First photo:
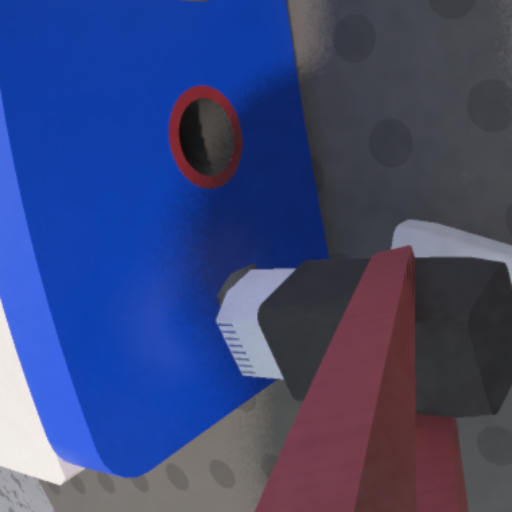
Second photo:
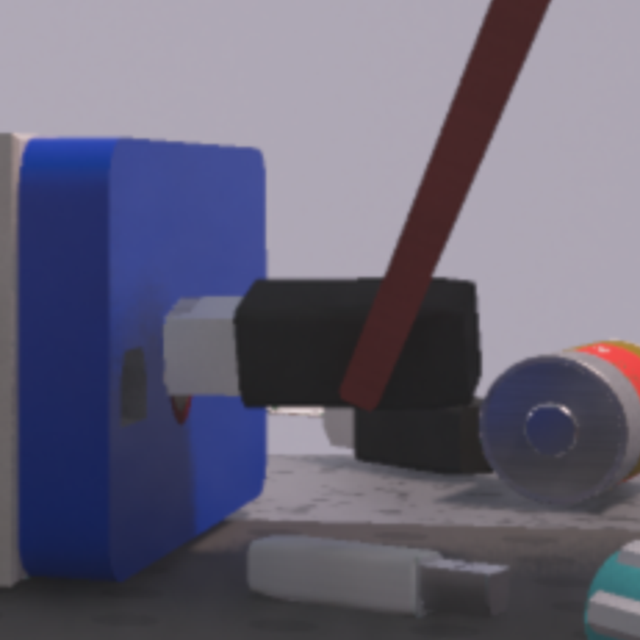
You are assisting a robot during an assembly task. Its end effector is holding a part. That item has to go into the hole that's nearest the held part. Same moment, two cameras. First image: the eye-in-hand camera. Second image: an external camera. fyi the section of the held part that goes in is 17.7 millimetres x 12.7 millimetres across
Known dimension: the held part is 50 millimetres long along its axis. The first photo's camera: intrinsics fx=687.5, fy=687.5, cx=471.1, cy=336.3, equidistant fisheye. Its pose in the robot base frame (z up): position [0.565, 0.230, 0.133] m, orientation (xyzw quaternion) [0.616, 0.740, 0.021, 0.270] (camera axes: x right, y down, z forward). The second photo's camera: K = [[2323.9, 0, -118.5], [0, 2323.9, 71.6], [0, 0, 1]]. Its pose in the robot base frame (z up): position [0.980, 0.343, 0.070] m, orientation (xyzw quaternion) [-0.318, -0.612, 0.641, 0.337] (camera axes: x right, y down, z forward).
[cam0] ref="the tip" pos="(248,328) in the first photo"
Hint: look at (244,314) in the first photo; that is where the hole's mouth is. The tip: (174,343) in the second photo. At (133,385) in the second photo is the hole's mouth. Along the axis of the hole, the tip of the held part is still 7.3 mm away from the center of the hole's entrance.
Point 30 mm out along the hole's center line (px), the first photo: (370,313)
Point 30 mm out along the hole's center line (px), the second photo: (306,392)
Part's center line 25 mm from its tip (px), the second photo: (319,342)
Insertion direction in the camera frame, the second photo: [-0.94, 0.01, 0.35]
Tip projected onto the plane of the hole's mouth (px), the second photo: (133,341)
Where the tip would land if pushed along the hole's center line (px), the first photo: (220,327)

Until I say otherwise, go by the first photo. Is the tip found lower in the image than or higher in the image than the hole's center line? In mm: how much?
3 mm lower

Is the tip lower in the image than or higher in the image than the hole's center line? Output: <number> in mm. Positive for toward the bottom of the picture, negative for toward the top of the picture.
+3

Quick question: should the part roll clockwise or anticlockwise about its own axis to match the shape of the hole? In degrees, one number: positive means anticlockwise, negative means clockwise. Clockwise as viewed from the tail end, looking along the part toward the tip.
-15

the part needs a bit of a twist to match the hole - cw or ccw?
cw

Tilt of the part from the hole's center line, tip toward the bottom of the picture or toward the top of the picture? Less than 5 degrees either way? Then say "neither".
neither

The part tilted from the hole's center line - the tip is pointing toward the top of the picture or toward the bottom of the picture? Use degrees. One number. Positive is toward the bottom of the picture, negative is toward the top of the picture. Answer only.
-1

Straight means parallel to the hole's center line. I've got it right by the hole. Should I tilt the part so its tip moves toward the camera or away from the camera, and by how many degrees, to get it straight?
Tip toward the camera, 2°

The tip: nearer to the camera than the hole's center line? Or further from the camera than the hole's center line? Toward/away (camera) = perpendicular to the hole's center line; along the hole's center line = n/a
Nearer

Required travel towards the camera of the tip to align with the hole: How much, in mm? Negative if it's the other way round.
-7

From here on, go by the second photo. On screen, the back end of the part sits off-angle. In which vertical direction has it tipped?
Up

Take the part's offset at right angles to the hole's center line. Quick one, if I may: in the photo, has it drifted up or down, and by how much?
Up, 8 mm

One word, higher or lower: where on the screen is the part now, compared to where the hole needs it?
higher
